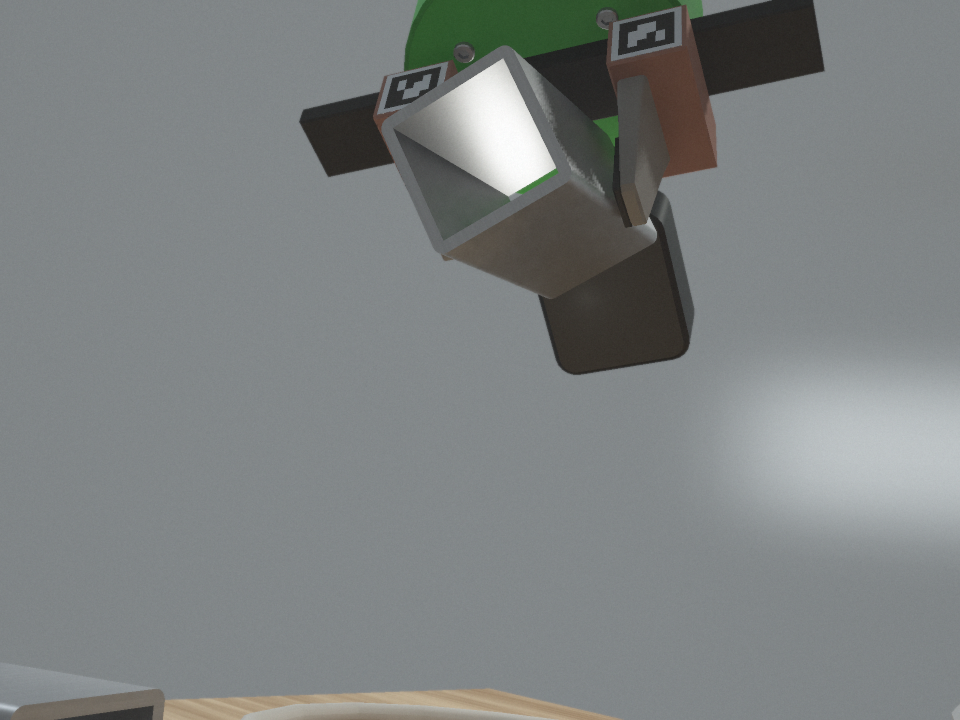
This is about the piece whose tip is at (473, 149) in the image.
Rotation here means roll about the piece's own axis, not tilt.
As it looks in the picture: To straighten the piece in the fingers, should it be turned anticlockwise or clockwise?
clockwise
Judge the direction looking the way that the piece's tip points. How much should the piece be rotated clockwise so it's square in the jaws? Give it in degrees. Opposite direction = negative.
-18
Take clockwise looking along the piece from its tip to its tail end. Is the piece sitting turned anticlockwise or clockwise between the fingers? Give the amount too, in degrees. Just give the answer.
18° anticlockwise
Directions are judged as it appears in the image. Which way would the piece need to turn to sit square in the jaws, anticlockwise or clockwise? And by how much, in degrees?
18° clockwise
